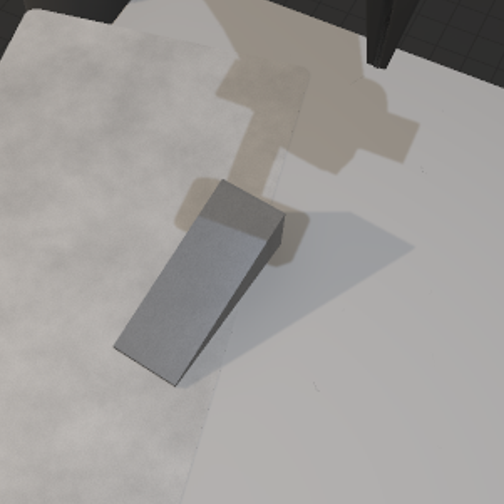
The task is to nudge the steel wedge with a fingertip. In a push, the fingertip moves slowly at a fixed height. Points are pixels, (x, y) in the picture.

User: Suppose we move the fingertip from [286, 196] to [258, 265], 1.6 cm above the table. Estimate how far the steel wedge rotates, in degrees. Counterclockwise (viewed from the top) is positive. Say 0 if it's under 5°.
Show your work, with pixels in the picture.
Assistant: In the picture, it goes mostly down.
The center of mass is at [214, 265].
The push's line passes right of the center of mass.
Pushing down, right of the center of mass, turns it clockwise.
Answer: -20
